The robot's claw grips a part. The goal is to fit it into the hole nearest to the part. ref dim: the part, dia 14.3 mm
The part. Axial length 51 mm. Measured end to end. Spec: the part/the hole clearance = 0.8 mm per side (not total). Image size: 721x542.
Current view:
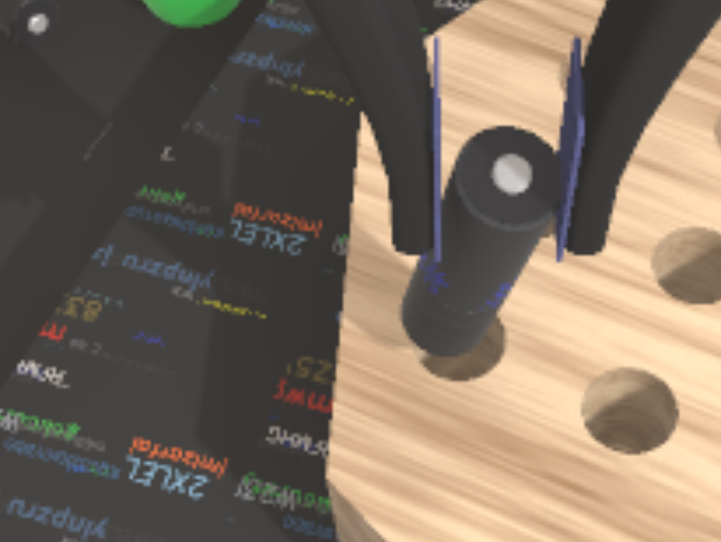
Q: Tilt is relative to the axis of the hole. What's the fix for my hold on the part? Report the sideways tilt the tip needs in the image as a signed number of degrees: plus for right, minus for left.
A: 10°

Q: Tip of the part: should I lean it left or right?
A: Right.

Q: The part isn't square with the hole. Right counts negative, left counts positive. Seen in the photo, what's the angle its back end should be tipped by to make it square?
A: 10°

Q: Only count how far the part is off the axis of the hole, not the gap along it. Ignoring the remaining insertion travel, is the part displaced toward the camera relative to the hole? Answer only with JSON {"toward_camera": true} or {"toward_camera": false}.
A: {"toward_camera": true}

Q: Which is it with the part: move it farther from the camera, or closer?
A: Move it farther from the camera, 1.6 mm.

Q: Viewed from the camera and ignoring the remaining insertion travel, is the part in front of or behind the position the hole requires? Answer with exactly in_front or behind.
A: in_front

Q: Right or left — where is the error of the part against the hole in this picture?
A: Left

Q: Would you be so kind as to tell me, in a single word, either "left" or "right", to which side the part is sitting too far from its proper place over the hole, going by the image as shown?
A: left

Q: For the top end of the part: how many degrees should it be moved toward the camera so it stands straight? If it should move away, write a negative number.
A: -10°

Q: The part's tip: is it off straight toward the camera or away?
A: Away, by 10°.
